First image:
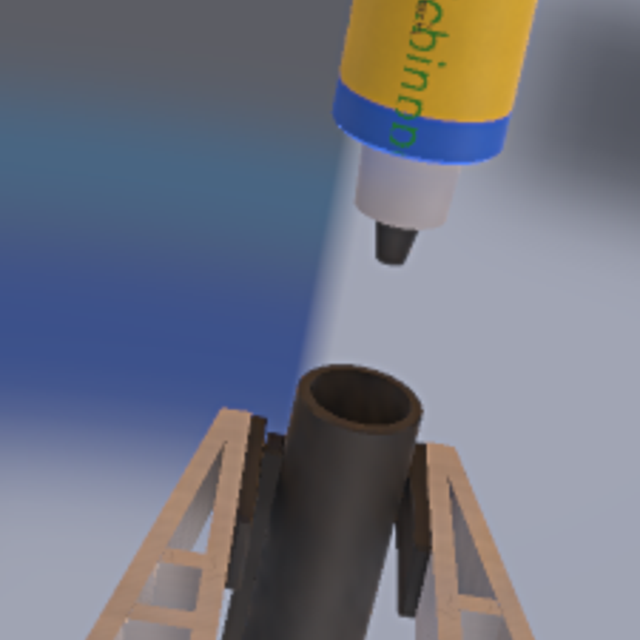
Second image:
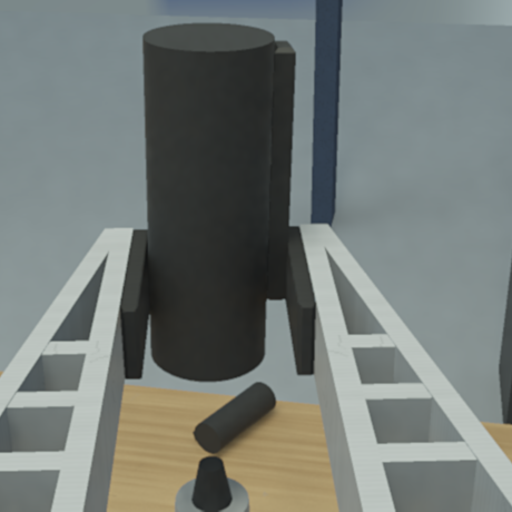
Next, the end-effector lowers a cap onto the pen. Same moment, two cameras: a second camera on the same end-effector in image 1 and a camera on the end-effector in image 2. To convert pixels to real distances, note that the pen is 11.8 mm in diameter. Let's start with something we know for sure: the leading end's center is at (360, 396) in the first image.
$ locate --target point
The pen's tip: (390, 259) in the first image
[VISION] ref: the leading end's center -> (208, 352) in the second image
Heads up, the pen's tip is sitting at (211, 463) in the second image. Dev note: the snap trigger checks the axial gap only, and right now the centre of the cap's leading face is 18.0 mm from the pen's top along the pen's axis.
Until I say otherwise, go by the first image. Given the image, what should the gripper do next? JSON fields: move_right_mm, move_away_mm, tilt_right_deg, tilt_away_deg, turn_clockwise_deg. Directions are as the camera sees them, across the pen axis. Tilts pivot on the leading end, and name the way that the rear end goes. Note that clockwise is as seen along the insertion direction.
{"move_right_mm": 0.0, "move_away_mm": -0.1, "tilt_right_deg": 1, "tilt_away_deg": 0, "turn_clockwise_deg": 0}
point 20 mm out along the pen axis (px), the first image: (357, 411)
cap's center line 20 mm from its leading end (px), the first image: (326, 537)
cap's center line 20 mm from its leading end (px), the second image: (208, 213)
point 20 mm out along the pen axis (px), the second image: (207, 340)
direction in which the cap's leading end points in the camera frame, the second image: [-0.01, 0.91, 0.41]
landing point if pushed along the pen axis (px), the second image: (211, 462)
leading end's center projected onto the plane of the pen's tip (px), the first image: (390, 258)
